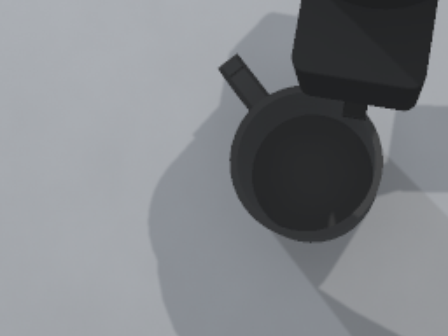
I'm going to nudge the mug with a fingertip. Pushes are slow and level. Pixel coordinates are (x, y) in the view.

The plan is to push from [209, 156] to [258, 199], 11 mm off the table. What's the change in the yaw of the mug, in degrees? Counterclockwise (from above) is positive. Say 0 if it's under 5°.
18
